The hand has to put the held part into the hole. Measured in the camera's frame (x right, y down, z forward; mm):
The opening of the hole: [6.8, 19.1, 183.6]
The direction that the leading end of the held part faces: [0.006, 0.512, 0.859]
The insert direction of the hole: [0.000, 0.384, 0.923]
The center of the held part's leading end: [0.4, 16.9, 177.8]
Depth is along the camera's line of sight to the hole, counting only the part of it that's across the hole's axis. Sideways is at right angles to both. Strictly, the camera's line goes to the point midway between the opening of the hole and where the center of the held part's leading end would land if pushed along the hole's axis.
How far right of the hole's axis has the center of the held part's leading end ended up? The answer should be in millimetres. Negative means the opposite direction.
-6.4
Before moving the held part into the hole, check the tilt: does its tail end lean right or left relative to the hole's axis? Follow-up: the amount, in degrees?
1° left
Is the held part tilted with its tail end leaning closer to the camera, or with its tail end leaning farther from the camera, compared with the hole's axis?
farther
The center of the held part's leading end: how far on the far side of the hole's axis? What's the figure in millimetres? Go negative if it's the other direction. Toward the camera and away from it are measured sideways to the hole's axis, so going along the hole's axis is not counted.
-0.6
